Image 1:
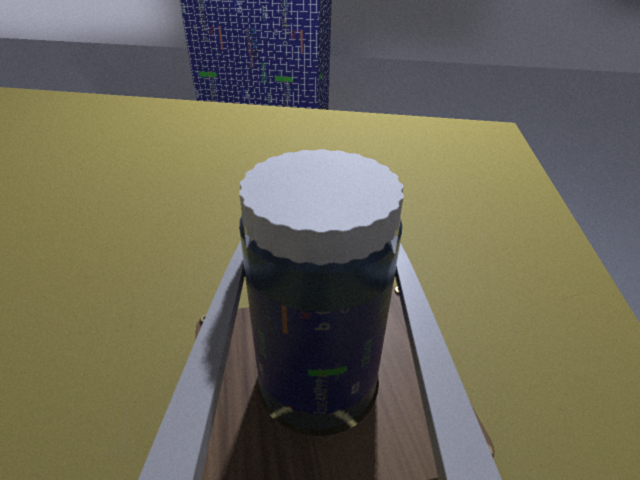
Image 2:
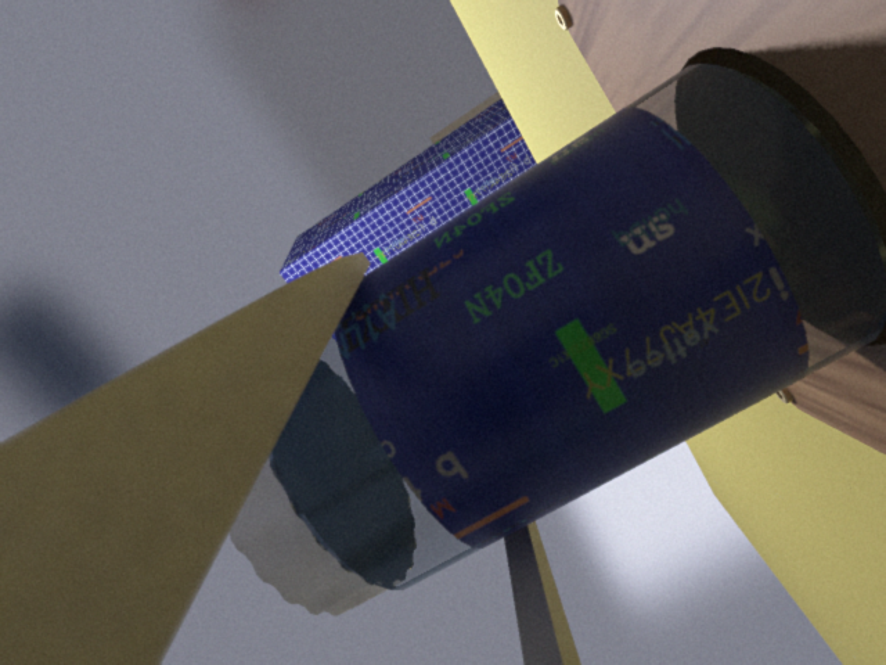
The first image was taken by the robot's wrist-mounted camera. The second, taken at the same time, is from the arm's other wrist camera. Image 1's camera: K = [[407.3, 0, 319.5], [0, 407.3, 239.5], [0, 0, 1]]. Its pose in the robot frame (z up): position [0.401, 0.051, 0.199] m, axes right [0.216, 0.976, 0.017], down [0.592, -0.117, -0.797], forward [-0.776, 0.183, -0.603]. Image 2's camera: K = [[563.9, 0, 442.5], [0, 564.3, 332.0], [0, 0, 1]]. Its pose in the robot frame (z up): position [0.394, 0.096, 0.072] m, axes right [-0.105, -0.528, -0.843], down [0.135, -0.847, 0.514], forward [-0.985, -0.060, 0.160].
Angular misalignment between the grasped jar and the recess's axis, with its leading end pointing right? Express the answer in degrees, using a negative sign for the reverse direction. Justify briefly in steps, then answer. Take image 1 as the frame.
Leading end at (317, 374)
50 mm back along its center line: (319, 302)
If it were straight, that would be at (319, 302)
The difference has a component of 0.2 px left
At about 2.43 px/mm, that's 0.2 / 2.43 = 0.1 mm
Its rear end leans asin(0.1 / 50) = 0° that way
Answer: 0

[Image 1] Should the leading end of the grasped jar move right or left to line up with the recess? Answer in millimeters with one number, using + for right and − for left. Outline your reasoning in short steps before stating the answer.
Leading end at (317, 374), recess at (318, 376)
Gap along the axis ≈ 0.2 mm
Pushed straight in, it lands at (317, 375)
Its miss has a component of 0.6 px left
Scale that way ≈ 2.06 px/mm
Offset = 0.6 / 2.06 = 0.3 mm
Answer: 0.3

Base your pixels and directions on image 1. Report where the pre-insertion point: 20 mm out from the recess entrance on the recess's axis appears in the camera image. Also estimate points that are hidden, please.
(318, 350)

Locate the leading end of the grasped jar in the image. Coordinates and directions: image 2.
(768, 205)

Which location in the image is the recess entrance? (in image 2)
(771, 204)

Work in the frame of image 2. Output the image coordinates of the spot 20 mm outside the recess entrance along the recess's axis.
(668, 264)

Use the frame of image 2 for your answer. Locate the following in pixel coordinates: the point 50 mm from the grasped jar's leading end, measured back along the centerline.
(525, 348)

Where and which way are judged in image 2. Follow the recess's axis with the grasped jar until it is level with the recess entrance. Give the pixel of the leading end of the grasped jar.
(769, 204)
